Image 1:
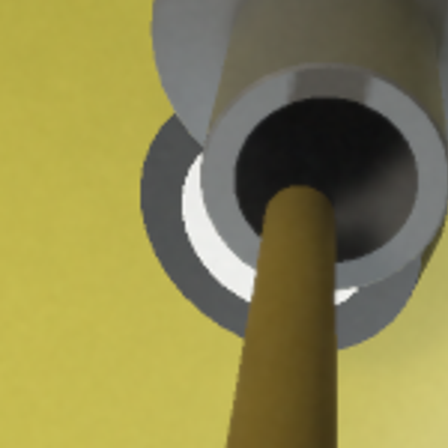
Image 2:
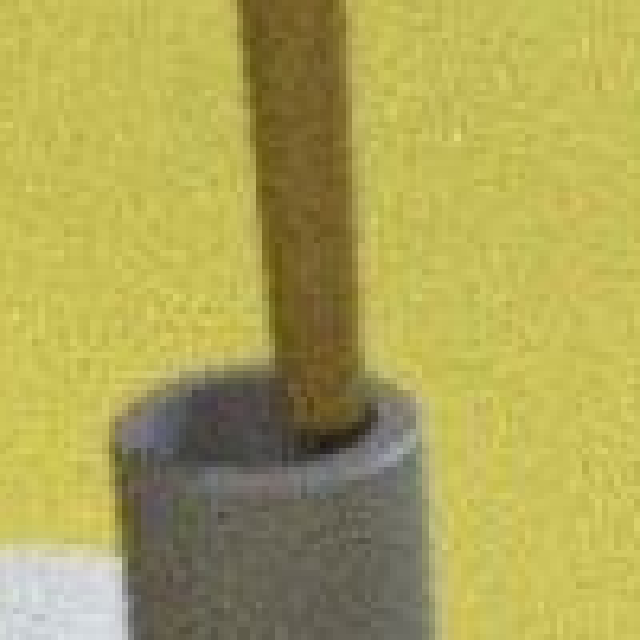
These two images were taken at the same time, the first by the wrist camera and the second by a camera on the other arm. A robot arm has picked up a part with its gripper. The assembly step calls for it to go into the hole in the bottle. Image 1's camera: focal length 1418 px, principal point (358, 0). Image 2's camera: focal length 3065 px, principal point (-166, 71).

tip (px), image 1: (300, 217)
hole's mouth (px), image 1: (326, 181)
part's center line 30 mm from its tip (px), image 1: (284, 413)
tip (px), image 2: (321, 411)
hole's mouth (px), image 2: (263, 420)
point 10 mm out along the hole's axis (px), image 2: (254, 296)
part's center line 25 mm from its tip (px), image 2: (298, 93)
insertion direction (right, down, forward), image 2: [0.11, 0.95, 0.29]
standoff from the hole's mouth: 0.2 mm
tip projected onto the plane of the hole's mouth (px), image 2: (321, 413)
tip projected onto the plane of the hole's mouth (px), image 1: (300, 217)
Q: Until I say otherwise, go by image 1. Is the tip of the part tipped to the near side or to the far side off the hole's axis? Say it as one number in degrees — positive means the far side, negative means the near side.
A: 0
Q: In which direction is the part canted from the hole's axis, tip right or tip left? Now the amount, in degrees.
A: 0°
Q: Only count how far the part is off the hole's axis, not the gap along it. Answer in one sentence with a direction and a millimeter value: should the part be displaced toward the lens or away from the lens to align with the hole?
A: It should be displaced 3.8 mm toward the lens.
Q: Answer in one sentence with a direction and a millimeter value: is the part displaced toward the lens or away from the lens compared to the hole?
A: It is displaced 3.8 mm away from the lens.
